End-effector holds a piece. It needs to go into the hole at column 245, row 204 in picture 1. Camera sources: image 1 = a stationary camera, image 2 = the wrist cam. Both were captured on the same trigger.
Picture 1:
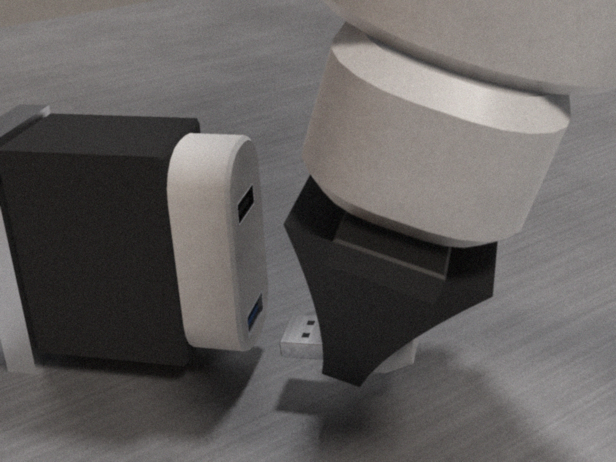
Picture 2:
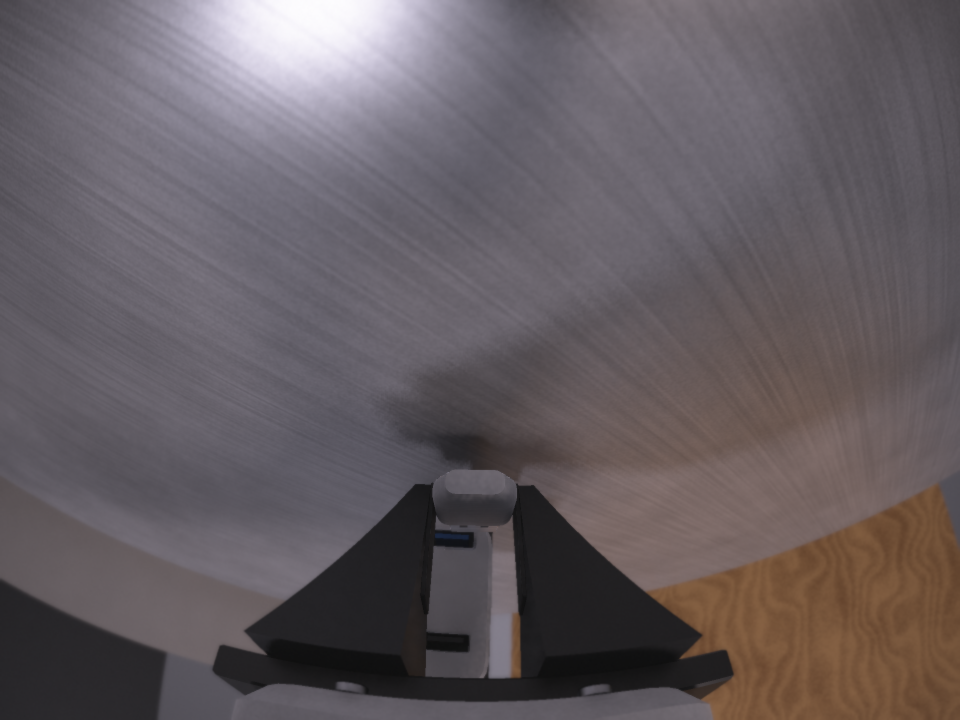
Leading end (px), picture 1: (286, 335)
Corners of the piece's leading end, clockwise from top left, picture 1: (291, 314), (293, 329), (281, 357), (278, 342)
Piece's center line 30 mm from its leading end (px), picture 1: (410, 342)
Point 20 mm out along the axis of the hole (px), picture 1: (329, 208)
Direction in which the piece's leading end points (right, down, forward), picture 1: [-0.97, -0.02, 0.25]
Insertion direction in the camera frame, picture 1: [-0.97, -0.06, 0.22]
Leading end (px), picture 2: (473, 524)
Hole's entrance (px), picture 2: (445, 642)
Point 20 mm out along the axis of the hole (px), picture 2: (439, 637)
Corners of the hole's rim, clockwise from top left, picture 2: (422, 631), (469, 634), (468, 652), (420, 649)
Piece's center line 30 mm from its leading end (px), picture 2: (475, 484)
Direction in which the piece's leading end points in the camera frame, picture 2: [-0.02, 0.61, 0.80]
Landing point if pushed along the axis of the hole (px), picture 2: (473, 534)
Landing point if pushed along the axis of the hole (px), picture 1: (248, 332)
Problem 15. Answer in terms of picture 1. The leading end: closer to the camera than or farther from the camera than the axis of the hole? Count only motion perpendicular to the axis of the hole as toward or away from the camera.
Farther
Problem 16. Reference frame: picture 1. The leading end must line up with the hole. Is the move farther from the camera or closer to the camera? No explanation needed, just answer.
Closer
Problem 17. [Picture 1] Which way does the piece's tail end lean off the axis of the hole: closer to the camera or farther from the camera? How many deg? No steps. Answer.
Closer, 1°
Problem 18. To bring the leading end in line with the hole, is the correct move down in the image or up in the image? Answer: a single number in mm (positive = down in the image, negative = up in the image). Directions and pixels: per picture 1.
-30.5
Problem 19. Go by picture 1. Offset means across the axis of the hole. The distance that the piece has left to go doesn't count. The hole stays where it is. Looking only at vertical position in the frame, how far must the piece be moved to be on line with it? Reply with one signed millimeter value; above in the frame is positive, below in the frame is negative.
+30.5 mm
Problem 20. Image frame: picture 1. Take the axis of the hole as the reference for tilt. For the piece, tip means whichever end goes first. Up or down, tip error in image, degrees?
Down 2°
